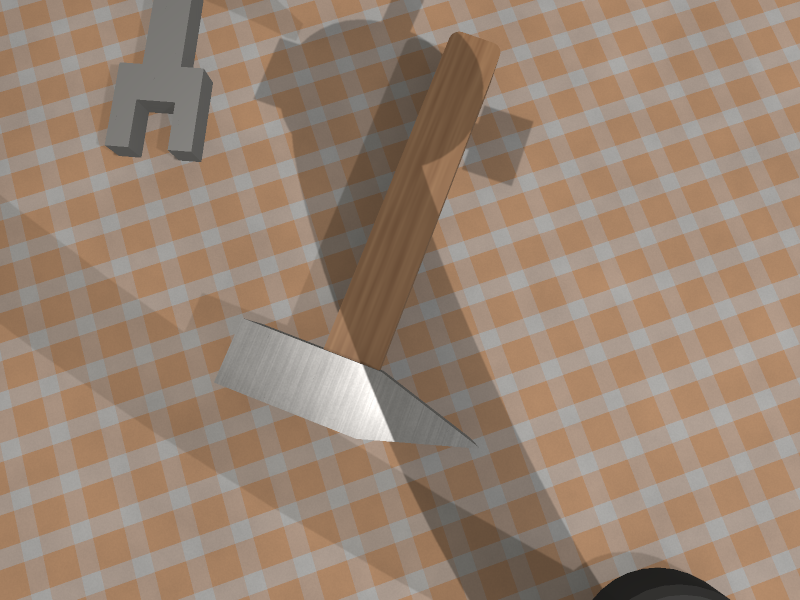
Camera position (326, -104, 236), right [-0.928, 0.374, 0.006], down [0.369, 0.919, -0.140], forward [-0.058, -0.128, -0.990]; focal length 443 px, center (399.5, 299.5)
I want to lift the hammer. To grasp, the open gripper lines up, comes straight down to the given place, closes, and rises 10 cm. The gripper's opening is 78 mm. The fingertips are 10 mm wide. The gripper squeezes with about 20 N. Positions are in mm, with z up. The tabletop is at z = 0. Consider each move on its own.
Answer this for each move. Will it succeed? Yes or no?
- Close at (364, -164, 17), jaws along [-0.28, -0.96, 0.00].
No
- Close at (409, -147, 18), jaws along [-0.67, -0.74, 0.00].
No
